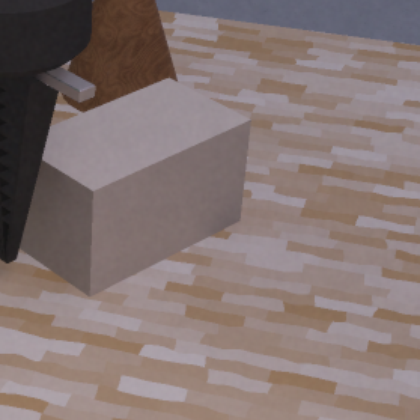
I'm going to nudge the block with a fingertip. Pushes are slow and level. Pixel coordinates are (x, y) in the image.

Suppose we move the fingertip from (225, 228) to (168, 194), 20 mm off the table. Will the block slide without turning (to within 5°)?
No.
